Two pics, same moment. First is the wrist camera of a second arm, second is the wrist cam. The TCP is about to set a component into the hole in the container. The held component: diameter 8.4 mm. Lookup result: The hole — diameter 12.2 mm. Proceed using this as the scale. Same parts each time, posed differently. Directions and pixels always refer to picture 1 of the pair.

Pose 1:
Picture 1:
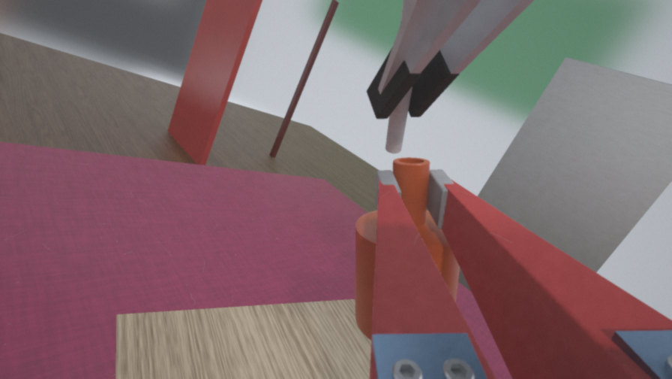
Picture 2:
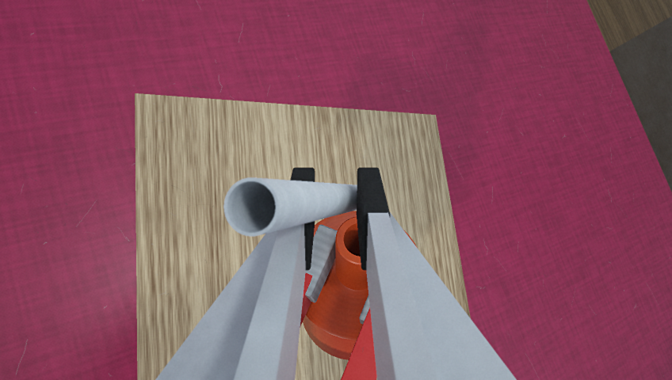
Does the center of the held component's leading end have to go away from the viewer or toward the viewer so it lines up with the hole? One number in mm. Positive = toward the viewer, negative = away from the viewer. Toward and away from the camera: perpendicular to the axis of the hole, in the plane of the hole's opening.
10.6
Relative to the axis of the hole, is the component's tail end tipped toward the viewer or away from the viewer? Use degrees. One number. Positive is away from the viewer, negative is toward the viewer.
-29.7
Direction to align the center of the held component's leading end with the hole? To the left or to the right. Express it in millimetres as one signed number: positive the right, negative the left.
9.1
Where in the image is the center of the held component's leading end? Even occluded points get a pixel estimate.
(393,148)
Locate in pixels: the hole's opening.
(411,160)
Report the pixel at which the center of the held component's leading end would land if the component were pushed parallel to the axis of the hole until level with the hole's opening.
(393,156)

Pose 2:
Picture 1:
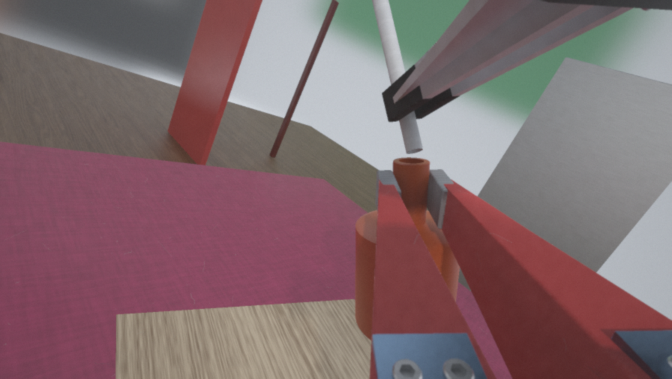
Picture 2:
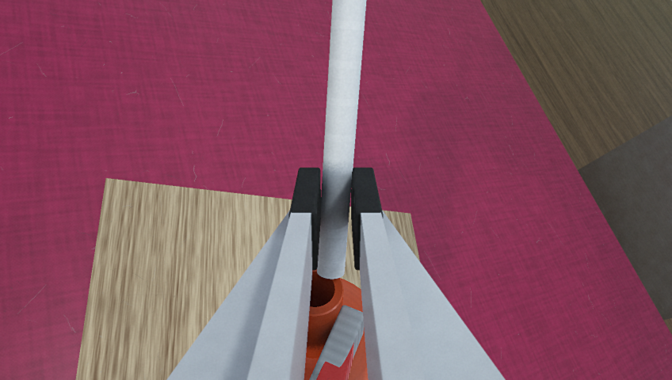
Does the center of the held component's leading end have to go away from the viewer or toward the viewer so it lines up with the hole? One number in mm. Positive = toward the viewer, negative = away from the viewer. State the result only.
5.8
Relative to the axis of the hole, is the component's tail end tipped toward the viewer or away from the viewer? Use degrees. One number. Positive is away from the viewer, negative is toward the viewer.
23.9
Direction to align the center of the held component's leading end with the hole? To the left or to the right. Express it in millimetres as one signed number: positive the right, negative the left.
-1.3
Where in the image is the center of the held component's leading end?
(414,151)
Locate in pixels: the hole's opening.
(411,160)
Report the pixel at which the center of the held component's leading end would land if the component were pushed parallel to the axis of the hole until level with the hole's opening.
(414,158)

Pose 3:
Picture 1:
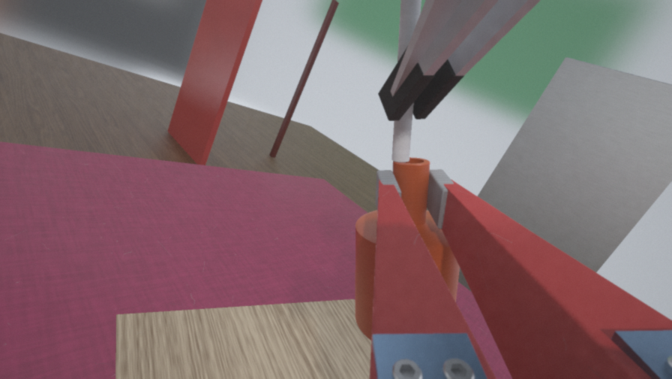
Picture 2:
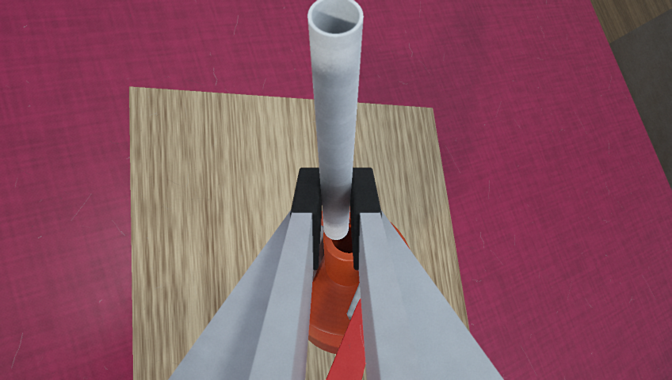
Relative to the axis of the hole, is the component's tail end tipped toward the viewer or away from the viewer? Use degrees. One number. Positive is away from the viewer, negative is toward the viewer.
-1.7
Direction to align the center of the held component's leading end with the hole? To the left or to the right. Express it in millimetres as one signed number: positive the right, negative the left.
5.2
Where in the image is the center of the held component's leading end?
(400,159)
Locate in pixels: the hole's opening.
(411,160)
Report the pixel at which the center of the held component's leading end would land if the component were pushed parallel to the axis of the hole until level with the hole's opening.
(400,160)

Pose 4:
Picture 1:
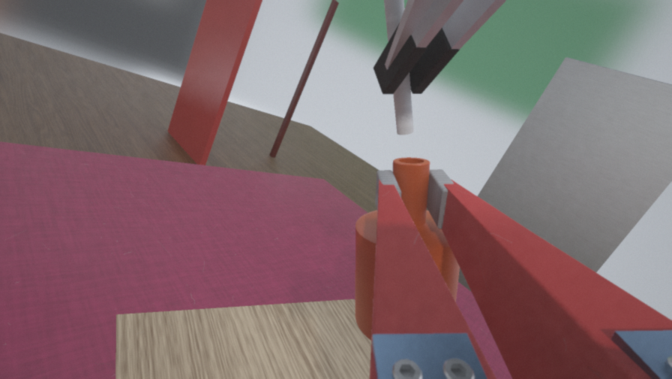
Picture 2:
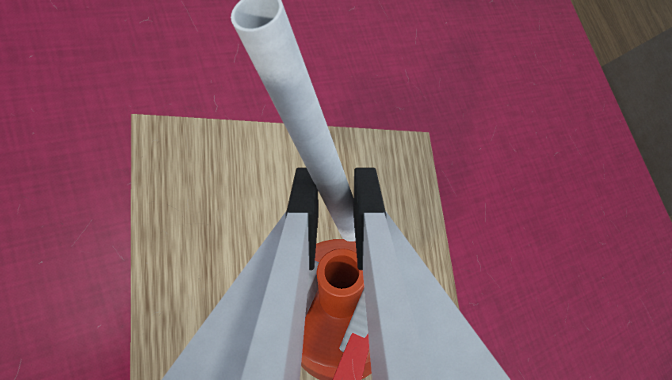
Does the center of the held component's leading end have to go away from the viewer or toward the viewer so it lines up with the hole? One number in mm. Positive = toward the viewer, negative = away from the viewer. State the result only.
10.4
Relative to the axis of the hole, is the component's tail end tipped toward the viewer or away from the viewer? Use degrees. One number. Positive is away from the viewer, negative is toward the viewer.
-8.5
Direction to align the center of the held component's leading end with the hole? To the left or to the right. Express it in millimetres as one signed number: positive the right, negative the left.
3.6
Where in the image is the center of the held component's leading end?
(405,132)
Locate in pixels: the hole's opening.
(411,160)
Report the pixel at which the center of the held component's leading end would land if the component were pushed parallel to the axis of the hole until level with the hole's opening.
(404,156)

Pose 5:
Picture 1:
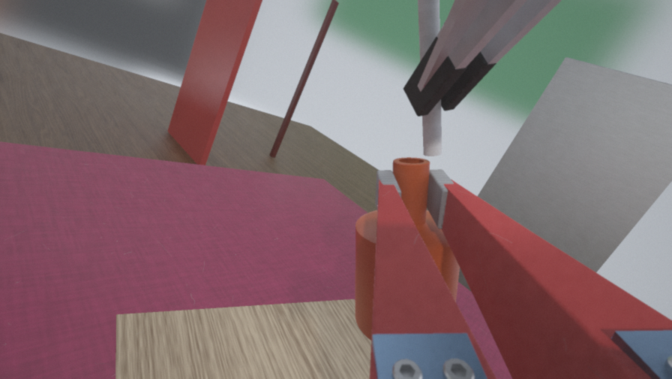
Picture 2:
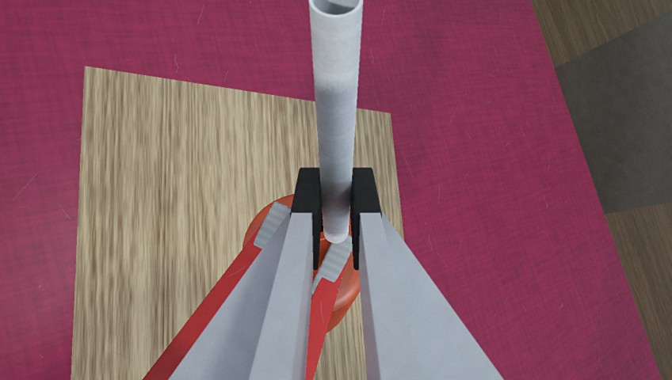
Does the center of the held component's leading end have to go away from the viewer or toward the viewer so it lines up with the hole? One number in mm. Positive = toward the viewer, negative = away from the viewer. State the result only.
-0.8
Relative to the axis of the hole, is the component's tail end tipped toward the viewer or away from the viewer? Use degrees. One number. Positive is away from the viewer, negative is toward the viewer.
-4.1
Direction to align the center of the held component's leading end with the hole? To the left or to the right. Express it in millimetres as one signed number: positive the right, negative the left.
-9.7
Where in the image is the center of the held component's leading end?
(432,154)
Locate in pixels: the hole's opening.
(411,160)
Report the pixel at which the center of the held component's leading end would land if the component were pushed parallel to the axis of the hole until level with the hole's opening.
(432,161)
